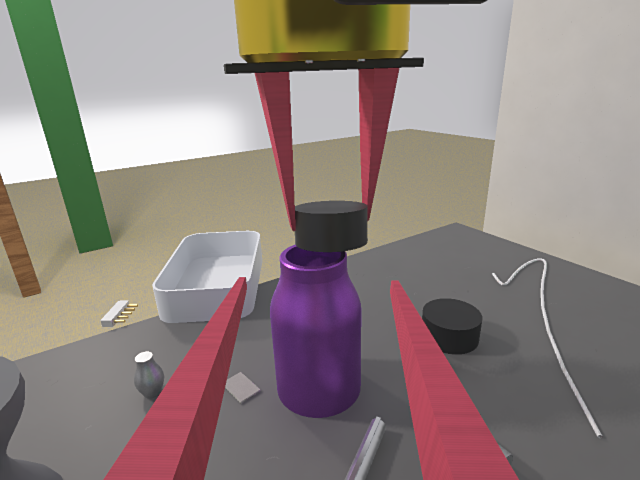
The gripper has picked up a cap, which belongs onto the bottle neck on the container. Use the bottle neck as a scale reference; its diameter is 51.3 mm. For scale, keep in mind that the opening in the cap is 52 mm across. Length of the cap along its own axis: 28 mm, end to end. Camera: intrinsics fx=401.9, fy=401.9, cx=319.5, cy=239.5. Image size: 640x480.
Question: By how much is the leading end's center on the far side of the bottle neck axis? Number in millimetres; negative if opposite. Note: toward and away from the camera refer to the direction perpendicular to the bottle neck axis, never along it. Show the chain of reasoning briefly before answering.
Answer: Leading end at x=331, y=242, bottle neck at x=313, y=254
Gap along the axis ≈ 4.2 mm
Pushed straight on, it lands at x=331, y=247
Its miss has a component of 6.6 px away from the camera
Scale that way ≈ 0.54 px/mm
Offset = 6.6 / 0.54 = 12.2 mm
So: +12.2
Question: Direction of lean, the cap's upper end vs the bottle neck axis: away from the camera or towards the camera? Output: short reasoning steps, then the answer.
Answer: If it were straight, the cap would be seen about 67° from end-on
It's seen about 75° from end-on
Its upper end leans 75 - 67 = 8° away from the camera, so its leading end points towards the camera
So: Away
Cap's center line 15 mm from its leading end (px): x=330, y=223
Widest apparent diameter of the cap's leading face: 72 px
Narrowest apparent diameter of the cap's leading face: 19 px
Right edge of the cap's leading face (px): x=367, y=240
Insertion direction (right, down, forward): [0.03, 0.92, 0.39]
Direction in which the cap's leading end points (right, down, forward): [0.04, 0.97, 0.25]
